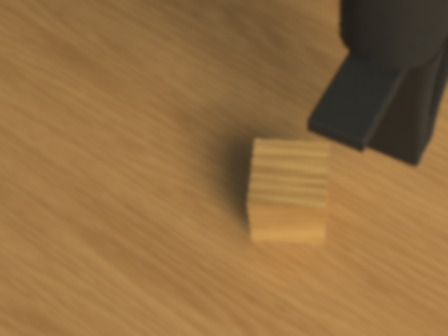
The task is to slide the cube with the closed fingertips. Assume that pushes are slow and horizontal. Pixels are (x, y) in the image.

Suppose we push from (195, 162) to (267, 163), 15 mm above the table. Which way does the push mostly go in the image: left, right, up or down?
right

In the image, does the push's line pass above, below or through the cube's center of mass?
Above it

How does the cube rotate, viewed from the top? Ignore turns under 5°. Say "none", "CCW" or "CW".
CW
